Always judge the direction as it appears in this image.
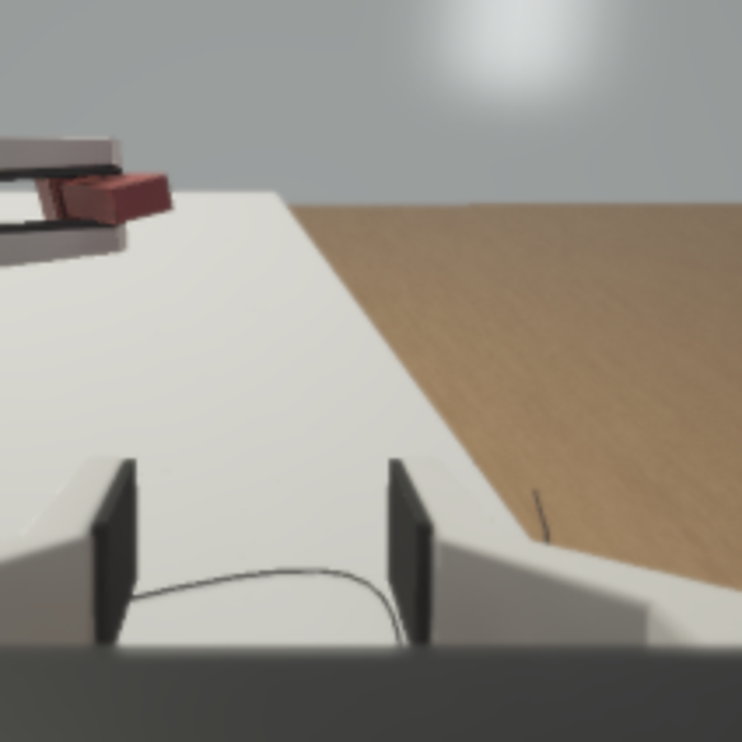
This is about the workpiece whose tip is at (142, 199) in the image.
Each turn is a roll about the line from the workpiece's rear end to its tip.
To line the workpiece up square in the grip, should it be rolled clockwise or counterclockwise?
Clockwise
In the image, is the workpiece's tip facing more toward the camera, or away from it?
Toward
